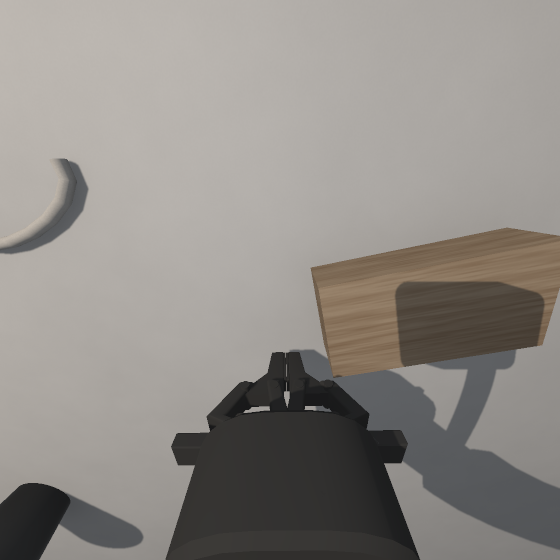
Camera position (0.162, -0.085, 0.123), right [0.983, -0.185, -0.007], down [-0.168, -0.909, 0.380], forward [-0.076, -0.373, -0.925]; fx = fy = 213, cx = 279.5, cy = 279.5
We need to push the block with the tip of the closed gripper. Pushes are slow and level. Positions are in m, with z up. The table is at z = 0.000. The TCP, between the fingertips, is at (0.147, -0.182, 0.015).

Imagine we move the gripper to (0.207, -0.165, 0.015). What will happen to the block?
It slides along with almost no turn.

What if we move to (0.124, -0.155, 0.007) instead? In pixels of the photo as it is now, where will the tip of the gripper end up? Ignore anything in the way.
(243, 319)

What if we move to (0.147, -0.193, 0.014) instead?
(288, 368)
